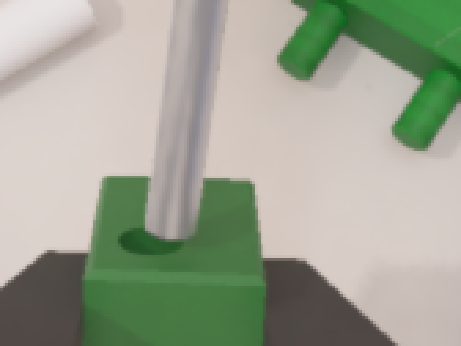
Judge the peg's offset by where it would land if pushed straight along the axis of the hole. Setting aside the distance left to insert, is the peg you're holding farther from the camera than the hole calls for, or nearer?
Nearer

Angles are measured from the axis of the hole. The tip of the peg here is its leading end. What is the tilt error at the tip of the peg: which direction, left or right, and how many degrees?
Left, 5°

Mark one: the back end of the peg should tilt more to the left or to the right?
left

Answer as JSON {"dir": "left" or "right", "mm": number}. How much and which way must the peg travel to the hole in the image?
{"dir": "left", "mm": 2.4}

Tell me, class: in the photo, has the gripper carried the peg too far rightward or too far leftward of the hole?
It has carried it too far rightward.
